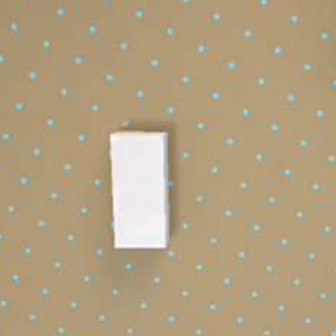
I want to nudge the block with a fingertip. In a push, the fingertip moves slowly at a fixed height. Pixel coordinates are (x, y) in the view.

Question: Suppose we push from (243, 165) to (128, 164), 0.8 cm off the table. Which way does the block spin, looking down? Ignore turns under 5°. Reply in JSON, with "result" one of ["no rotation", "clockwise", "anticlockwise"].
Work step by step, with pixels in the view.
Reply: In the view, it goes mostly left.
The center of mass is at (141, 189).
The push's line passes above the center of mass.
Pushing left, above the center of mass, turns it counterclockwise.
Answer: {"result": "anticlockwise"}
